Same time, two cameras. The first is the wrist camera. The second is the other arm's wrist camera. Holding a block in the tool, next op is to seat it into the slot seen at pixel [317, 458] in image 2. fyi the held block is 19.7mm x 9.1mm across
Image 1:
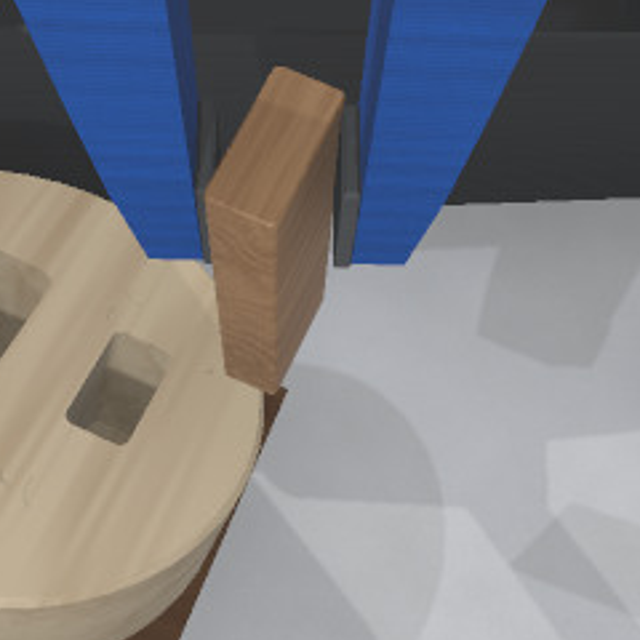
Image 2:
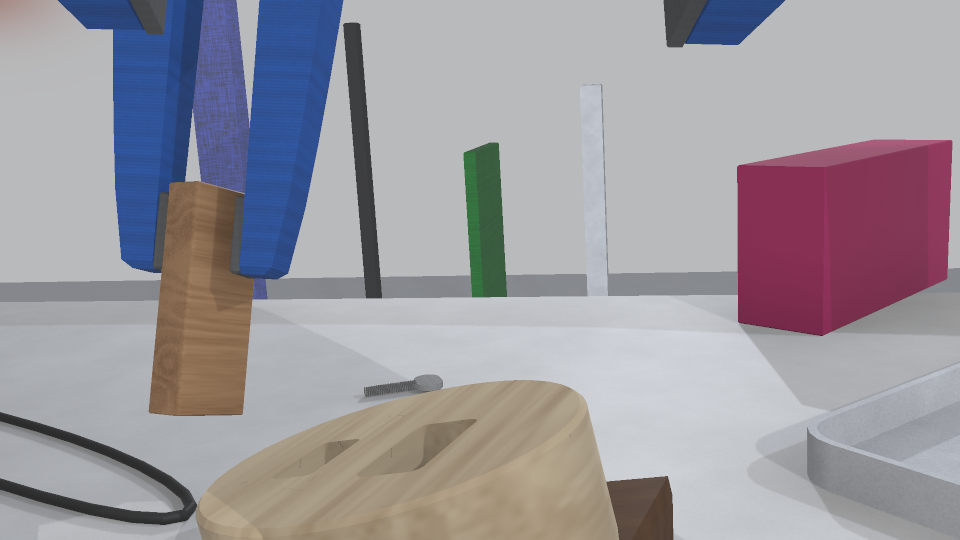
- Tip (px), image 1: [275, 334]
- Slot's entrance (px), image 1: [120, 386]
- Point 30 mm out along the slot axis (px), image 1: [155, 265]
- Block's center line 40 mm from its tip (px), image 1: [275, 188]
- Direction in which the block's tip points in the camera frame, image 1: [-0.06, 0.28, 0.96]
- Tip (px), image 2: [197, 414]
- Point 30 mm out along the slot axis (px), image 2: [279, 326]
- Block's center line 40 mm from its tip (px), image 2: [213, 229]
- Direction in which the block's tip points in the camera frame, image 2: [-0.06, 0.99, -0.10]
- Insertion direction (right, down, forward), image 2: [0.25, 0.96, 0.11]
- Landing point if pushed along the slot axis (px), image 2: [217, 485]
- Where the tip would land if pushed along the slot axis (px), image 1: [247, 391]
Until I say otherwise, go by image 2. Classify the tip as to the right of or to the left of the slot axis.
Left
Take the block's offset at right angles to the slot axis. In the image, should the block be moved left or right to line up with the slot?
Right
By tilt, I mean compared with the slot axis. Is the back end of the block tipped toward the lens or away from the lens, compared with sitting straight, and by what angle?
Away from the lens, 7°
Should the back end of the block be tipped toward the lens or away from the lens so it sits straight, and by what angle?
Toward the lens, 7°
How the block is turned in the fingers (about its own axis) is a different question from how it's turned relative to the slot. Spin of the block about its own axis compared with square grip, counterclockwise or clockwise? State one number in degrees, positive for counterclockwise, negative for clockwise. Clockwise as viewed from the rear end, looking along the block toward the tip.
-24
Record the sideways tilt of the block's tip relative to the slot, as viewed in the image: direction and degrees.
Left, 20°
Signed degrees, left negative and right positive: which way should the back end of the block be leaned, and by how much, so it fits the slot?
-20°
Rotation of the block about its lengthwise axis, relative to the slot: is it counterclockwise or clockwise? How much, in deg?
Clockwise, 4°
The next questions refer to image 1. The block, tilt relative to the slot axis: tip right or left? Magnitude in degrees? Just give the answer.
Right, 12°
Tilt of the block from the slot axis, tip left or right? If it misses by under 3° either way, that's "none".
Right
